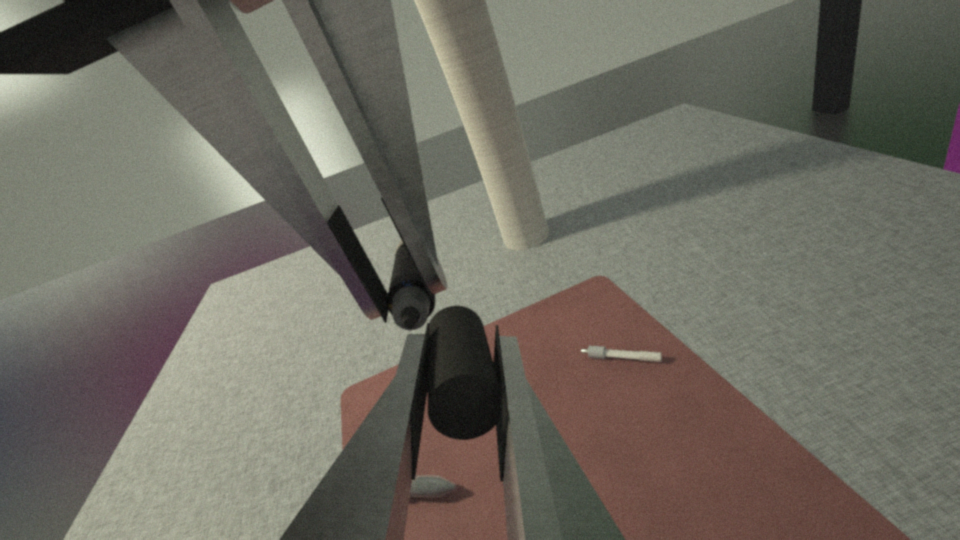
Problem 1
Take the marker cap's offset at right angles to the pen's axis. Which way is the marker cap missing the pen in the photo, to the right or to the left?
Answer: It's missing it to the right.
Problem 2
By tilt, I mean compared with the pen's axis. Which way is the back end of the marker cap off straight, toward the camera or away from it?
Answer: Toward the camera, by 4°.
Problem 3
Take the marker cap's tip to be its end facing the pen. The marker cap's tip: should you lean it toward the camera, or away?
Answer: toward
